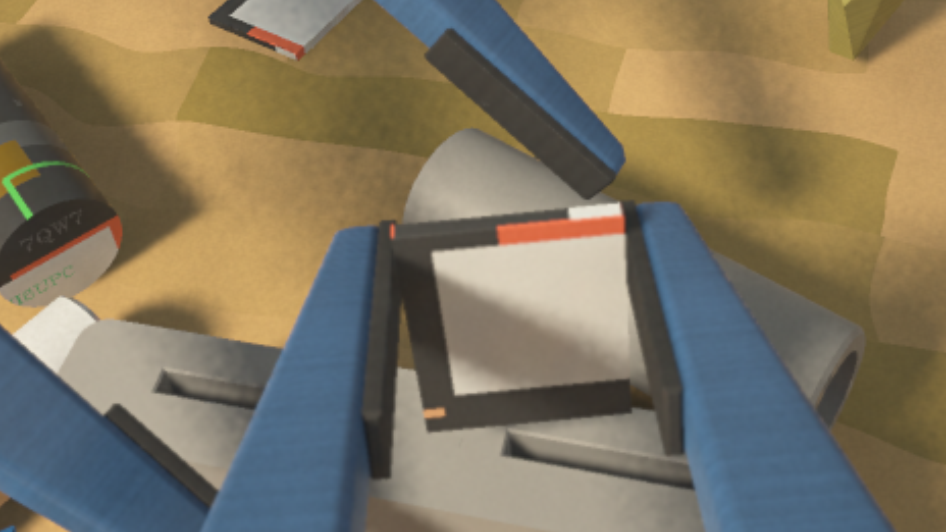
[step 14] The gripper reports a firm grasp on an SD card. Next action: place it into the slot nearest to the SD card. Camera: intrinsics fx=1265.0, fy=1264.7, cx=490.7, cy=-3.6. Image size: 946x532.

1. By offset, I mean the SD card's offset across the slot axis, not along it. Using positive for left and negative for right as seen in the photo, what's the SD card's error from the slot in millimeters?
+9 mm
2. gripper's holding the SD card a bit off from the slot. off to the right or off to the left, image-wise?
to the left
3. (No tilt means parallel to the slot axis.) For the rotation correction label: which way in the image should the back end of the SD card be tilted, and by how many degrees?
Right, 1.6°
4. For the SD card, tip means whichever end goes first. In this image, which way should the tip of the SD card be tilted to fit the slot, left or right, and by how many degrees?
Left, 1.6 degrees
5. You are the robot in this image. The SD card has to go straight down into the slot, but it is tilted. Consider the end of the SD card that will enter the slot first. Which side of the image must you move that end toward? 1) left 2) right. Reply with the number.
1
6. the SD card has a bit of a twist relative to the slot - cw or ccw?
ccw
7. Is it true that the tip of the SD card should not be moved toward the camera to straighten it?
Yes
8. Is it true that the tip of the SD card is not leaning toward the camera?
No
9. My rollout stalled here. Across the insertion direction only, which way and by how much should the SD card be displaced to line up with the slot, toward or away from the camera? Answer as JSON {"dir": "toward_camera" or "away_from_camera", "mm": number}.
{"dir": "toward_camera", "mm": 1}
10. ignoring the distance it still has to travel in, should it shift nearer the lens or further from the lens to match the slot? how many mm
nearer the lens, 1 mm
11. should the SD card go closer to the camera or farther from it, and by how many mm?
closer to the camera, 1 mm
